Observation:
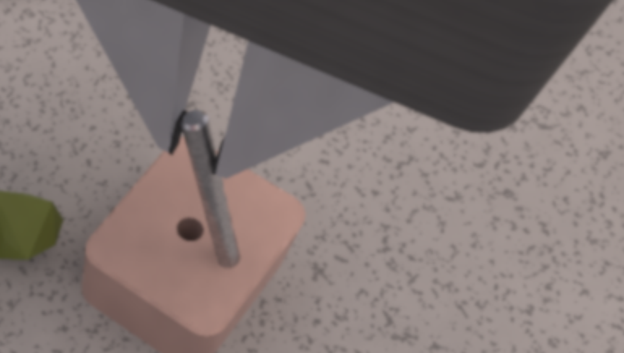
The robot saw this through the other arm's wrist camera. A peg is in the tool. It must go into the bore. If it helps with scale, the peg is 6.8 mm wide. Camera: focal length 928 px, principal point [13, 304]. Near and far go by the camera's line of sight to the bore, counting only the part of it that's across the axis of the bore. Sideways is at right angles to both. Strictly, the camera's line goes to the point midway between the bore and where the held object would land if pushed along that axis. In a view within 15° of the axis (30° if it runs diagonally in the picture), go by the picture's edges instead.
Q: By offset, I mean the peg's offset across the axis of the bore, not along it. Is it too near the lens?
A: Yes
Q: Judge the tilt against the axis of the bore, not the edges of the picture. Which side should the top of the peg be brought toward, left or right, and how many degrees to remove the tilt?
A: Right, 19°
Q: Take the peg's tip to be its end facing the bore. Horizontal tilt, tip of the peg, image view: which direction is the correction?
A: Left
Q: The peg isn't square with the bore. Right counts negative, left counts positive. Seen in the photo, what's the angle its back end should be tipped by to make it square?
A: -19°
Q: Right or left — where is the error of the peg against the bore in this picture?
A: Right
